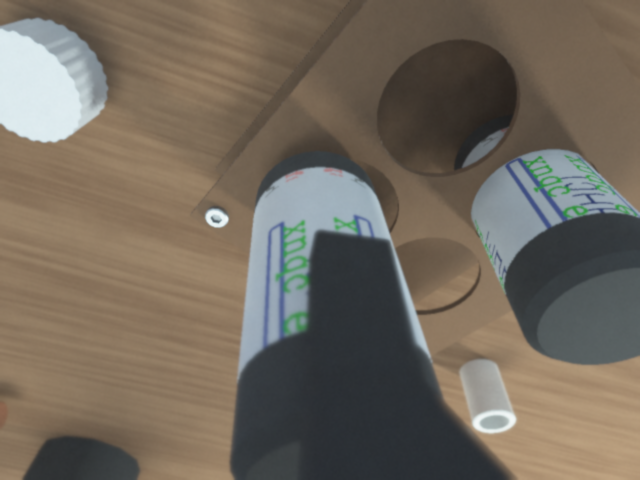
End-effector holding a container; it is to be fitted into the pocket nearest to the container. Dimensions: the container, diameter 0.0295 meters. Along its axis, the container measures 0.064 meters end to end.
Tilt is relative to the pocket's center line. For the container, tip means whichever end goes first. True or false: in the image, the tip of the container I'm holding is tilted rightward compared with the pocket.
False

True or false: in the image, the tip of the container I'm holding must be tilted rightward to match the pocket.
True

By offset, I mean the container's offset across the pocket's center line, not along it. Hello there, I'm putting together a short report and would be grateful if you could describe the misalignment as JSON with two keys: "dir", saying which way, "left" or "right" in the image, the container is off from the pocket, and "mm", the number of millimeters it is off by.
{"dir": "left", "mm": 6}

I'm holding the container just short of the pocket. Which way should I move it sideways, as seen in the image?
Right.

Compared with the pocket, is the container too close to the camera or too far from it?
Too close

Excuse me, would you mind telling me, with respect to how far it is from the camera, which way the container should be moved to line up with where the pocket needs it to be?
Farther from the camera

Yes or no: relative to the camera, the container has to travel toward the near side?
No
